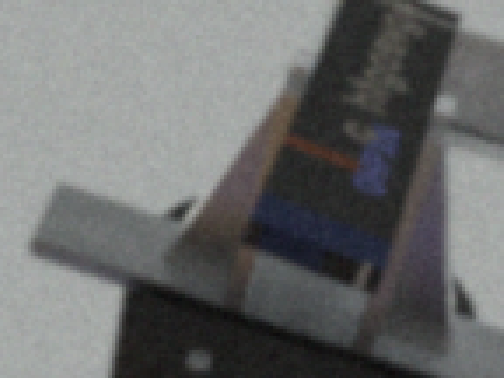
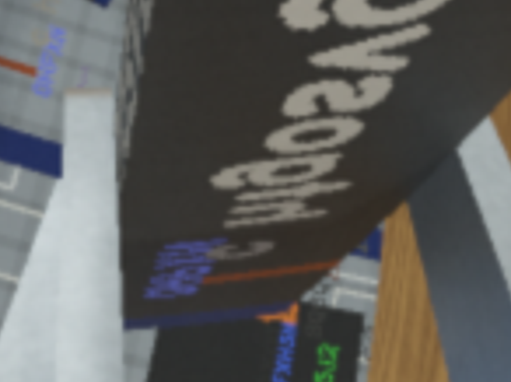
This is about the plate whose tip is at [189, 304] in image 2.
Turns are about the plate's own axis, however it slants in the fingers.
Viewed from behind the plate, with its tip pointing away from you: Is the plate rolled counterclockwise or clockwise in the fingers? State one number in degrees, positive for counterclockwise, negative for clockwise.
4.0

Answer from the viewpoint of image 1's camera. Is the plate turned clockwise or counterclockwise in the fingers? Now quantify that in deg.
4.0 deg clockwise

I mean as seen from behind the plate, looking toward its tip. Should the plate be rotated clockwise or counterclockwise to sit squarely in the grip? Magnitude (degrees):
4.0 deg clockwise
